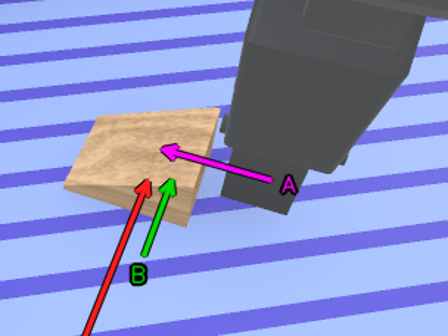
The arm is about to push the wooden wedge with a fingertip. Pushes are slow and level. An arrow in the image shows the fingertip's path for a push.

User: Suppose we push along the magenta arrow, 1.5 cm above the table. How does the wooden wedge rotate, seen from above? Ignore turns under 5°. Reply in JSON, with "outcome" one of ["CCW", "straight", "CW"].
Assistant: {"outcome": "straight"}
